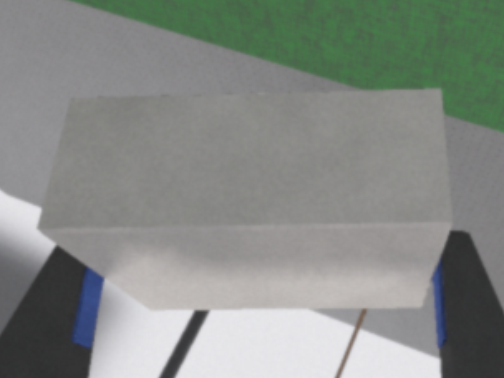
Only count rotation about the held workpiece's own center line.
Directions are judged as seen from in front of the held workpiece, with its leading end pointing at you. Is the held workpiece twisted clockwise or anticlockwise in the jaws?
clockwise

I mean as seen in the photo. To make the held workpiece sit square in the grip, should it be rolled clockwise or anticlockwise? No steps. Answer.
clockwise

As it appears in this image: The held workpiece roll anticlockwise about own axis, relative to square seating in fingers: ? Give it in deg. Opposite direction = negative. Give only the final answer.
2
